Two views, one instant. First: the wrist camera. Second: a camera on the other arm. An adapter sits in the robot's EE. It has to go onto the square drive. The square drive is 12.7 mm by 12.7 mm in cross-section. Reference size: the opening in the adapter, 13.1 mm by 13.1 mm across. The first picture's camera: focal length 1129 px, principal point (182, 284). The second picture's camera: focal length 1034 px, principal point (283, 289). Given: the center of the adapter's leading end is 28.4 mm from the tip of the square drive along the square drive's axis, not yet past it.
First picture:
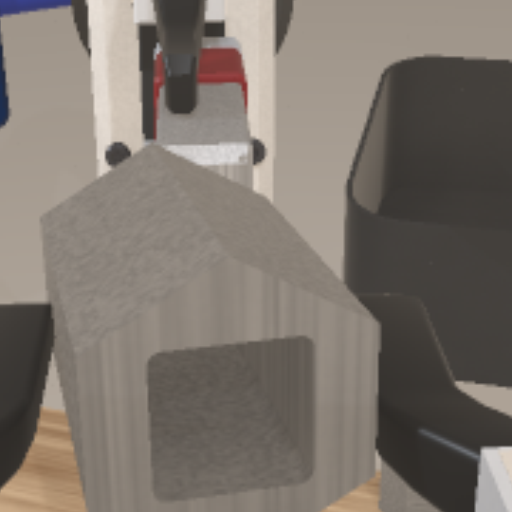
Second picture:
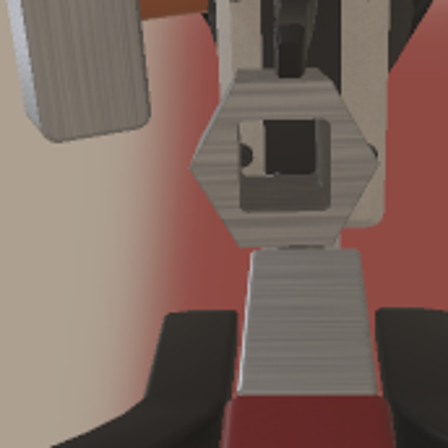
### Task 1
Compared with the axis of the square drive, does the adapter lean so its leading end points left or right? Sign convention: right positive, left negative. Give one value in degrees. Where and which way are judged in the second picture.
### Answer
+3
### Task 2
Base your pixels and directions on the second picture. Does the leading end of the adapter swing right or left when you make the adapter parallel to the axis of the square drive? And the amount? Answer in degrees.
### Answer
Left, 3 degrees
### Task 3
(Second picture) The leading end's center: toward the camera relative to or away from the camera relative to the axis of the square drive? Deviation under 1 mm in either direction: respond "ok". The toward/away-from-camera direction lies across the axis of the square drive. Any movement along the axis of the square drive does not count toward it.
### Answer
Toward
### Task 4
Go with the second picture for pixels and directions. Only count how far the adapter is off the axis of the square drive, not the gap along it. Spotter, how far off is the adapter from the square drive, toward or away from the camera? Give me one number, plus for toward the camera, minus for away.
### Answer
+5.5 mm
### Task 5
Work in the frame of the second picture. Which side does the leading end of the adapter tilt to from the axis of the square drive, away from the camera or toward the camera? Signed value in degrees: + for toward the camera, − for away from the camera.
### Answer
+11
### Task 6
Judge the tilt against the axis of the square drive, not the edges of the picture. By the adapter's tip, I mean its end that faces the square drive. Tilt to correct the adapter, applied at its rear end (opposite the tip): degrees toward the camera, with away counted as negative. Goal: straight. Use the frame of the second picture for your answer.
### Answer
11°
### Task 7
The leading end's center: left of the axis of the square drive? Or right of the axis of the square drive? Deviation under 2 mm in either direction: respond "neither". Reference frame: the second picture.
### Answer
Left
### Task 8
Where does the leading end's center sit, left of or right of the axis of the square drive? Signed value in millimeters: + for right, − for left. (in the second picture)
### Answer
-3.0
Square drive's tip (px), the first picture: (205, 196)
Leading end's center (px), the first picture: (156, 267)
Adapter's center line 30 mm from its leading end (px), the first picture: (220, 395)
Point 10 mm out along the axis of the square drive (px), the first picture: (206, 225)
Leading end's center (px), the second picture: (284, 166)
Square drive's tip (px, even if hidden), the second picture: (306, 290)
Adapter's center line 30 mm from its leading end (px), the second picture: (278, 140)
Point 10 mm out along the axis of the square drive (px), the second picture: (305, 255)
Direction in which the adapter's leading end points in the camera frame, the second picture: [0.03, 0.26, -0.96]
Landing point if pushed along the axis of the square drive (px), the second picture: (281, 248)
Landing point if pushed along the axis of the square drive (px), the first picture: (161, 177)
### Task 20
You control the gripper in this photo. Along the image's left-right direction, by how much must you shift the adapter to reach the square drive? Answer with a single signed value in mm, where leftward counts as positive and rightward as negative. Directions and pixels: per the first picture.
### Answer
-5.7 mm
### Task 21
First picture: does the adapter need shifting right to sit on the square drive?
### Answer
yes
